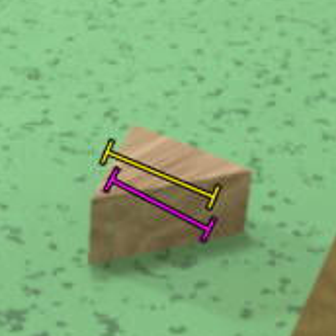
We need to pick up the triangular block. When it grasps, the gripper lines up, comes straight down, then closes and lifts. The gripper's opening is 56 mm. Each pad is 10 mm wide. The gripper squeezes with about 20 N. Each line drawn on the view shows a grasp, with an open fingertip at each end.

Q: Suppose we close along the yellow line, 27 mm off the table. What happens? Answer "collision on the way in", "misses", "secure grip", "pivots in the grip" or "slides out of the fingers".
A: secure grip
